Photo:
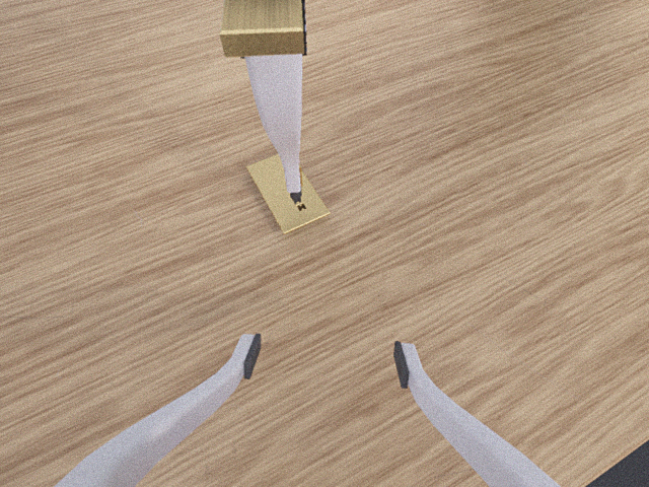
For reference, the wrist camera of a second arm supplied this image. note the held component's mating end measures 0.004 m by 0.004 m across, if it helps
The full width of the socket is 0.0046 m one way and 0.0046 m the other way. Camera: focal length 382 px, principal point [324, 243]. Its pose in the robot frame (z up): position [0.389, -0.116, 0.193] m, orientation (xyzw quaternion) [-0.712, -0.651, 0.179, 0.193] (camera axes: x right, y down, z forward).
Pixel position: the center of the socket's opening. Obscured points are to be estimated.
[301, 206]
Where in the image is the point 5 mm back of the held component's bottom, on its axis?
[296, 195]
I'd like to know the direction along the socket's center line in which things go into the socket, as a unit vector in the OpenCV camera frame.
[0.00, 0.51, 0.86]
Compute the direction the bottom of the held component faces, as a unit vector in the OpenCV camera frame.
[0.00, 0.51, 0.86]
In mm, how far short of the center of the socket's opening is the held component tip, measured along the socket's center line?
10.0 mm
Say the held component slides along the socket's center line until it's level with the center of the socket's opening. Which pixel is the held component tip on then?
[297, 211]
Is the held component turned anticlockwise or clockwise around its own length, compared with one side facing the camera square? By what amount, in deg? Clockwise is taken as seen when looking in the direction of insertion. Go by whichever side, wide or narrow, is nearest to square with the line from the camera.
Unclear from this view: somewhere between 9 degrees anticlockwise and 53 degrees anticlockwise. I'd look again from closer, or from another side.
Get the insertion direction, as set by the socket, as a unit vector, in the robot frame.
[0.00, 0.00, -1.00]
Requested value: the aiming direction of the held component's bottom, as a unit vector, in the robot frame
[0.00, 0.00, -1.00]
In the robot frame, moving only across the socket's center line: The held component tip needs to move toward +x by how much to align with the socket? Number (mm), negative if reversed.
-2.8
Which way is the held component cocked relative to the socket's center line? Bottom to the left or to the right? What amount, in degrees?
0 degrees
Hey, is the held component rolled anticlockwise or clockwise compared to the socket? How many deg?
Can't tell exactly from this view: probably between 30 degrees clockwise and 15 degrees anticlockwise. A closer look or another angle would help.
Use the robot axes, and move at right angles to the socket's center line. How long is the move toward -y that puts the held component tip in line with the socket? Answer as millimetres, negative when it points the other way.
-2.4
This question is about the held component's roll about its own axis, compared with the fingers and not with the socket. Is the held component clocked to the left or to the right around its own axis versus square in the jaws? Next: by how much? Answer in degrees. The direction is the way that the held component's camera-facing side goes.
Hard to tell from this view: probably between 7 degrees right and 51 degrees right. A closer look or another angle would help.
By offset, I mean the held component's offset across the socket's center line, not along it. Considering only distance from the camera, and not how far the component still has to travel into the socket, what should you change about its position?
Move it farther from the camera
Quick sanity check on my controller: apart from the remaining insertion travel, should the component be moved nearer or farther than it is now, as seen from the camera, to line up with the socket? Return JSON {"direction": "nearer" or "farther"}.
{"direction": "farther"}
